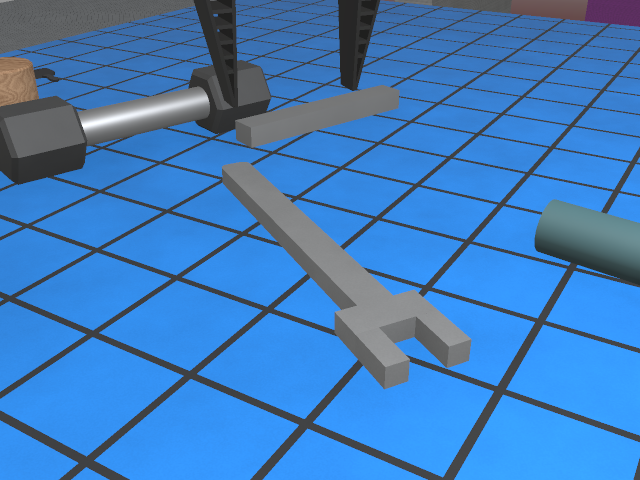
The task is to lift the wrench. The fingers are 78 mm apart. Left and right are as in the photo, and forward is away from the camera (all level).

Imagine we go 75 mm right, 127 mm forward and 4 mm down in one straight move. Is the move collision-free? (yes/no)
yes
